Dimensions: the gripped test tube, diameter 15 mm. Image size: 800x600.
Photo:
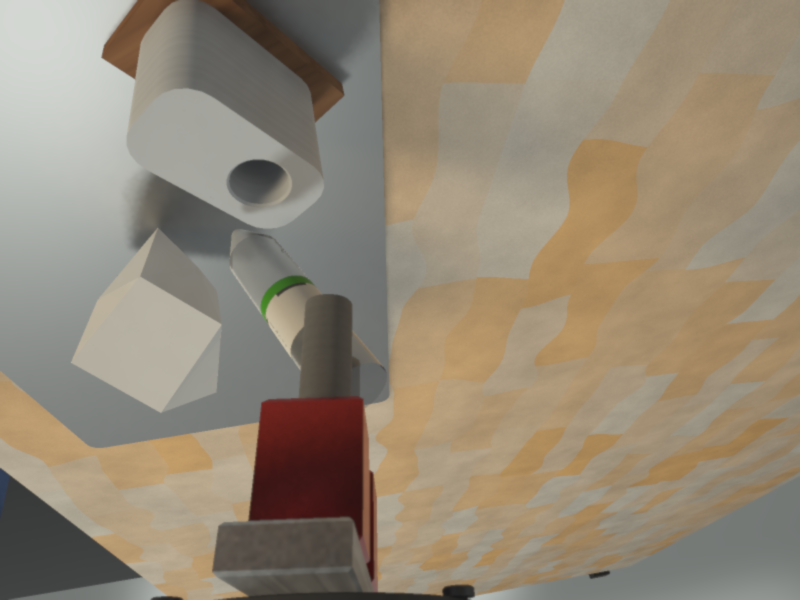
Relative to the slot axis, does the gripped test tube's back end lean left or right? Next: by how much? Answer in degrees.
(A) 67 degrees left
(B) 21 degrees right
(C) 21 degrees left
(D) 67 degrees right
B
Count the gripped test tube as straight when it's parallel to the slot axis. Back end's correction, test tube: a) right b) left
b
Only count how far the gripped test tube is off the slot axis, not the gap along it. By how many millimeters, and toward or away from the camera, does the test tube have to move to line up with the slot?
13 mm toward the camera.
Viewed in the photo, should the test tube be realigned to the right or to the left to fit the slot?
Right
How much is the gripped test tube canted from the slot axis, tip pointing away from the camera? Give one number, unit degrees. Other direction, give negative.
+16
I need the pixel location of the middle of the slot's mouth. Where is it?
(259, 184)
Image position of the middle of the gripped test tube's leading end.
(238, 234)
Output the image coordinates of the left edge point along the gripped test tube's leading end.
(231, 235)
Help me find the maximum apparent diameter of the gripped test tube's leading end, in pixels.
13 px
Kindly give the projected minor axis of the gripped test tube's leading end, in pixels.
11 px
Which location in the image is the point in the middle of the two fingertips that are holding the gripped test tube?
(335, 336)
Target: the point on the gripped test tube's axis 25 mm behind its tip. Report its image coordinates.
(272, 279)
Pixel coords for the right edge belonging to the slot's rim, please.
(289, 184)
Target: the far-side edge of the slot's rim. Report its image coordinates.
(260, 205)
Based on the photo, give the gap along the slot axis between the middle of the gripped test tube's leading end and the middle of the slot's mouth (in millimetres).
7 mm
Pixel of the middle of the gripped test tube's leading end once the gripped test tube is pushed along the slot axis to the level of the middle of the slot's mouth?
(237, 217)
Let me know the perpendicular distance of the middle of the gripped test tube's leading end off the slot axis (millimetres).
15 mm
